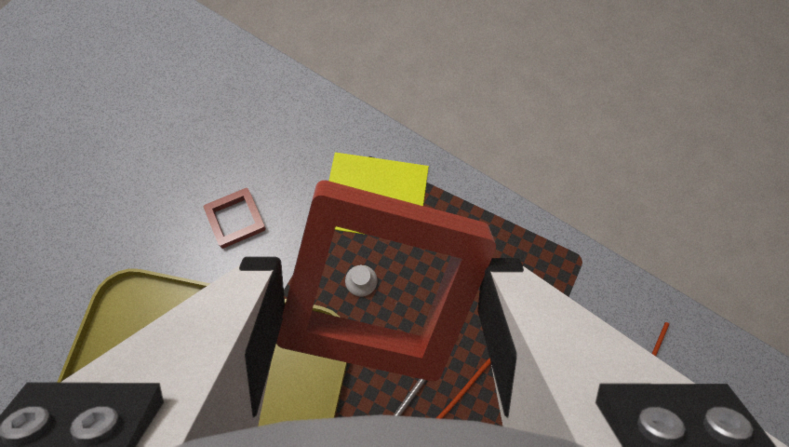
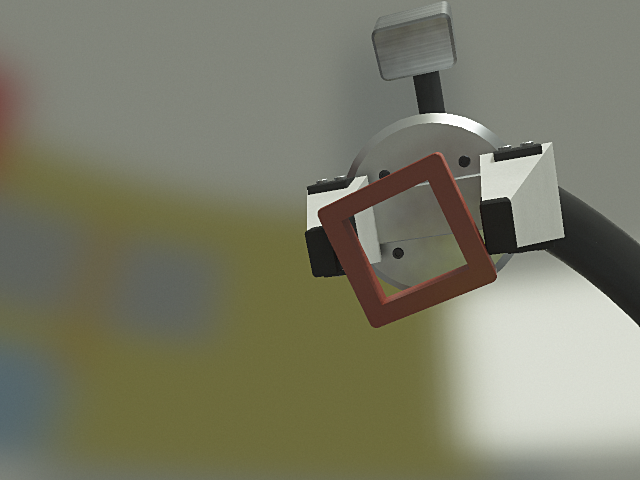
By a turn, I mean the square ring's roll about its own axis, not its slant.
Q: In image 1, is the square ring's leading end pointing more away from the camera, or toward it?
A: Away
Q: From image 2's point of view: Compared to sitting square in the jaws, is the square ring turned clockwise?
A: No
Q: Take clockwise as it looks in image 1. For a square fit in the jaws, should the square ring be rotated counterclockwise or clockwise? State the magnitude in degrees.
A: Counterclockwise, 15.8°
